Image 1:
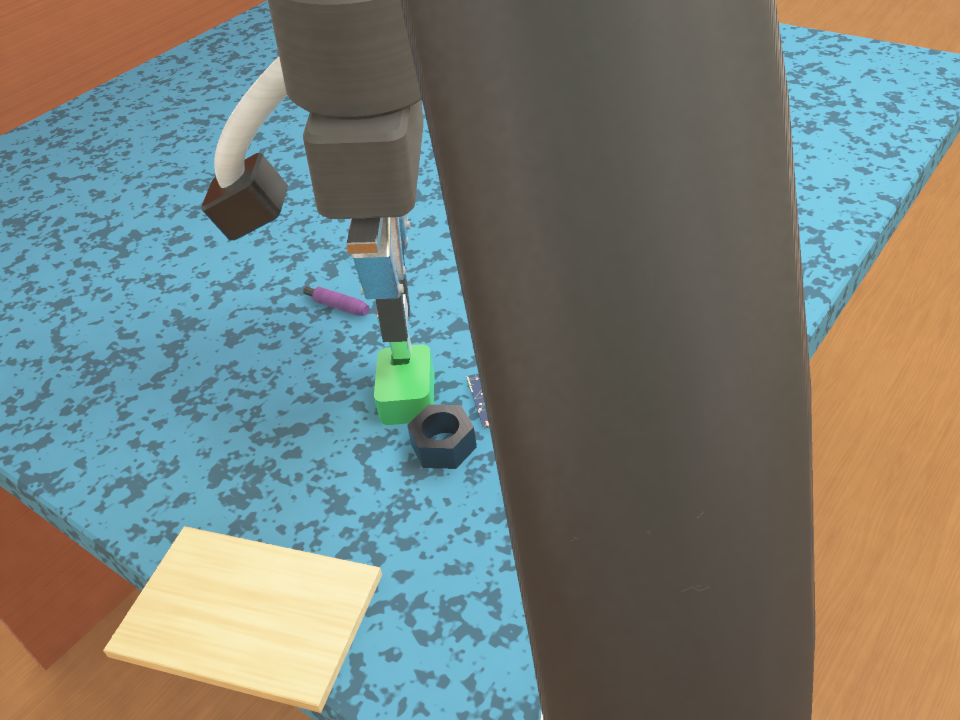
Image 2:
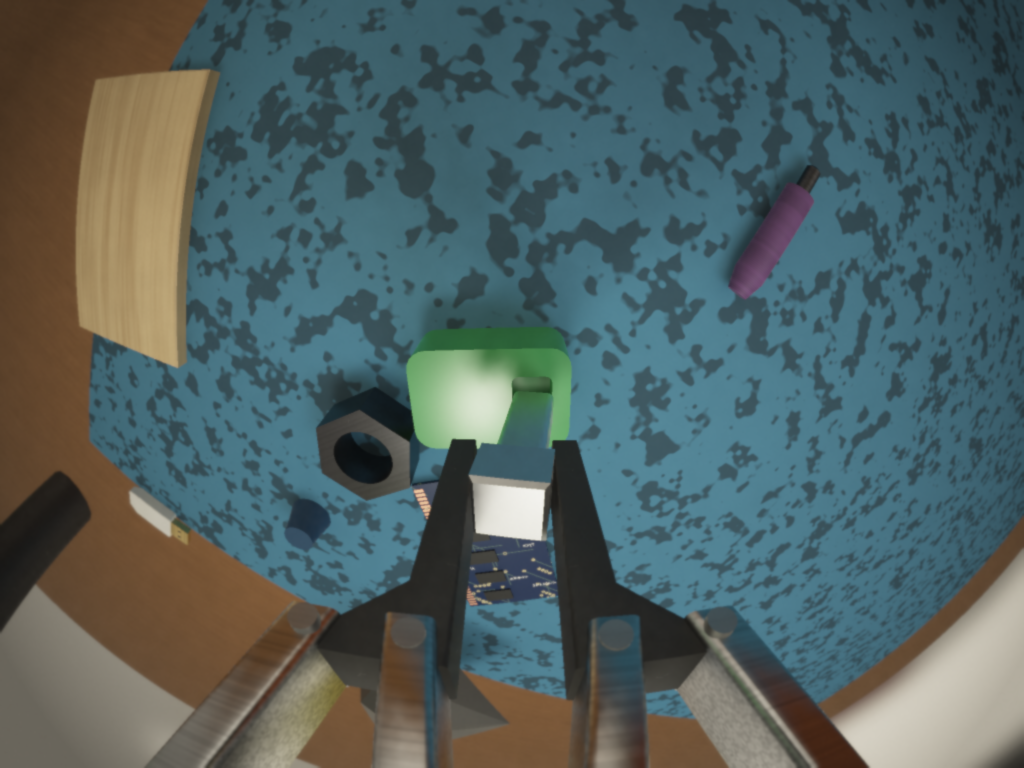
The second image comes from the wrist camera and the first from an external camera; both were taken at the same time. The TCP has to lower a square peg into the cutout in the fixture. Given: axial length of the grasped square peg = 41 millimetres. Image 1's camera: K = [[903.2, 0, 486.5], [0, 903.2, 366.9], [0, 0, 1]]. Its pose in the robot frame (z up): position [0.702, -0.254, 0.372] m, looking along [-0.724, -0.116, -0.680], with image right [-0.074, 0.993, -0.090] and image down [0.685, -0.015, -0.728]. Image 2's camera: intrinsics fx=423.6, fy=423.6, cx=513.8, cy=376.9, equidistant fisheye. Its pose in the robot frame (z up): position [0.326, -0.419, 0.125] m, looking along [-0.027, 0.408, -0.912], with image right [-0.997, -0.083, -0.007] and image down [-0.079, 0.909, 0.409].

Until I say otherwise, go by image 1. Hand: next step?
Swing the square peg's tail end 8° to the far side, pivoting on its tip. Move the square peg 2 mm left. Then guide it straight in.
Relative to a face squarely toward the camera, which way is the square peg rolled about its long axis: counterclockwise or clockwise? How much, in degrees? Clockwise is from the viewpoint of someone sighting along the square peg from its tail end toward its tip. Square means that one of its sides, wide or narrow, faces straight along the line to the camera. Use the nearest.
Clockwise, 13°
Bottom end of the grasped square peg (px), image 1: [402, 351]
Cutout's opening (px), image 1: [400, 358]
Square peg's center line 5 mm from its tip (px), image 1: [400, 346]
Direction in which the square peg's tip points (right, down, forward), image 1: [0.08, 0.62, 0.78]
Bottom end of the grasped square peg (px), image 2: [533, 409]
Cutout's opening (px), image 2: [532, 395]
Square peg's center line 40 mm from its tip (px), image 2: [509, 509]
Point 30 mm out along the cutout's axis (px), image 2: [536, 456]
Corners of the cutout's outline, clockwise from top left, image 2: [511, 377], [552, 376], [551, 412], [512, 413]
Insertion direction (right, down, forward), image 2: [0.01, -0.41, 0.91]
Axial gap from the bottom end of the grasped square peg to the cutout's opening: 5 mm
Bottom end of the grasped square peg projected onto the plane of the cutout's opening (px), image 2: [532, 401]
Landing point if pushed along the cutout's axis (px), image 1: [403, 358]
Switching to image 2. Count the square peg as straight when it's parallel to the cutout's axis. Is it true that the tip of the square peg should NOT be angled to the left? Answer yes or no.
no
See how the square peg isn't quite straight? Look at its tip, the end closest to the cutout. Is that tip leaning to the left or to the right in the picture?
Right
